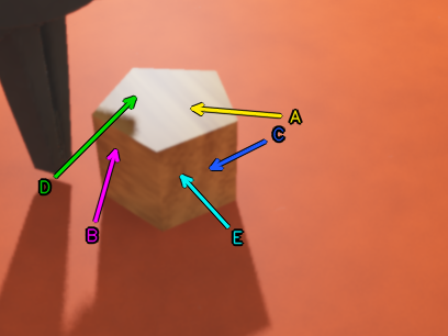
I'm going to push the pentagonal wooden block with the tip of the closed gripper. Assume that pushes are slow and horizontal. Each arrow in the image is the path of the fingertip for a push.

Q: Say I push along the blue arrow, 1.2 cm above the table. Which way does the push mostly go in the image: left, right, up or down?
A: left

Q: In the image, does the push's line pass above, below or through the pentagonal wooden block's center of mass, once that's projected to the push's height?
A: Below it

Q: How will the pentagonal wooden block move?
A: It slides, and turns clockwise by about 30° (seen from above).
